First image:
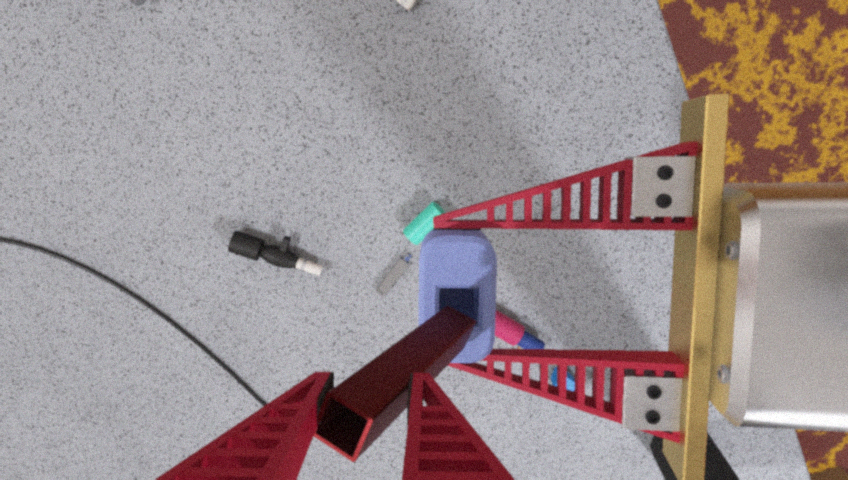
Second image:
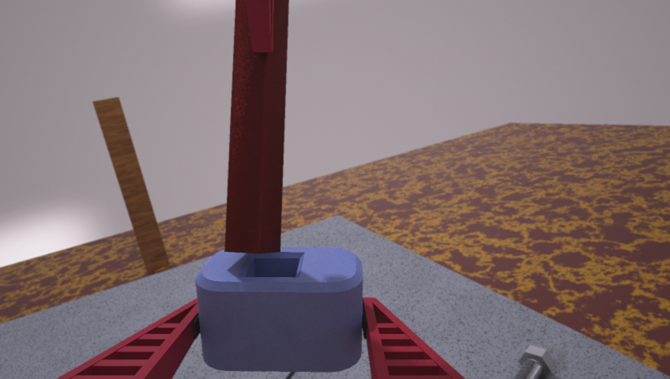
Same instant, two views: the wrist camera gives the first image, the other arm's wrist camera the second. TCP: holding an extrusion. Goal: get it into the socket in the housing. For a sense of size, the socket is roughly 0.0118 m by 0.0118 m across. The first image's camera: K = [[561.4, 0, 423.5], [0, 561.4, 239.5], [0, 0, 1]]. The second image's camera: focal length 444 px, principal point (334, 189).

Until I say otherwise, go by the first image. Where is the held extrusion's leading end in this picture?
(454, 327)
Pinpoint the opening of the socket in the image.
(459, 308)
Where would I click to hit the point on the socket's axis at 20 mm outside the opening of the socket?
(462, 330)
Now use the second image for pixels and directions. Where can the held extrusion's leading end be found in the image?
(253, 251)
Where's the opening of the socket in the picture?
(273, 263)
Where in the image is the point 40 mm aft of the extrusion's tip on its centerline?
(259, 89)
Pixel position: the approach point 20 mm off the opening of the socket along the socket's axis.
(269, 183)
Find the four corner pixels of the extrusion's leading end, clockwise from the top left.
(223, 251), (247, 250), (281, 251), (259, 253)
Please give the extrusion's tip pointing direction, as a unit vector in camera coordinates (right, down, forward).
[-0.02, 1.00, -0.08]
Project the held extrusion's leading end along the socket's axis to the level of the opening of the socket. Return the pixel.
(253, 261)
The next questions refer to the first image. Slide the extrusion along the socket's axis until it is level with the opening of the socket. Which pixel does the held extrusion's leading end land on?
(454, 324)
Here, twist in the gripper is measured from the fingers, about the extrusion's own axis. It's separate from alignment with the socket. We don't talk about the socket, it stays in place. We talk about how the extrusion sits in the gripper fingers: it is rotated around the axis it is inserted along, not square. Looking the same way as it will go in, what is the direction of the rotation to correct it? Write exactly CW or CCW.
CCW
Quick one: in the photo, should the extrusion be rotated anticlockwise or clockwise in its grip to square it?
It should be rotated anticlockwise in its grip.
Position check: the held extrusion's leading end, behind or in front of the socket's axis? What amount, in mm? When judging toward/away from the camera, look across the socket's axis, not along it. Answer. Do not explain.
Behind, 4.7 mm
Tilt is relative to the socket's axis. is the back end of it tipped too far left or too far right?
left
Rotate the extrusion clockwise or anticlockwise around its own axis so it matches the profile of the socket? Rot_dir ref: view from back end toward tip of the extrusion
Anticlockwise
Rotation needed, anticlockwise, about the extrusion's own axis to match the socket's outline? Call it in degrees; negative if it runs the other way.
23
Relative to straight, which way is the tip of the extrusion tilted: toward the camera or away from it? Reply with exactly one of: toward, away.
away
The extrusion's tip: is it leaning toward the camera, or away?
away
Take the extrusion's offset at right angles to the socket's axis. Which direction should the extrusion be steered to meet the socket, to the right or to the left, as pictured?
It should be steered to the right.
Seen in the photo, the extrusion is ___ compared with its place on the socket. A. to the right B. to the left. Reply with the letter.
B
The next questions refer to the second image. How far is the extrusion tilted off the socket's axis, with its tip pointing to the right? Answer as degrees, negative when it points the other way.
-5
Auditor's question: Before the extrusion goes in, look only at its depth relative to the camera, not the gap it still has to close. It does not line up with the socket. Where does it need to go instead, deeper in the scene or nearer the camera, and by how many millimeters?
Nearer the camera, 2.2 mm
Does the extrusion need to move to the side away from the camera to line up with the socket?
No
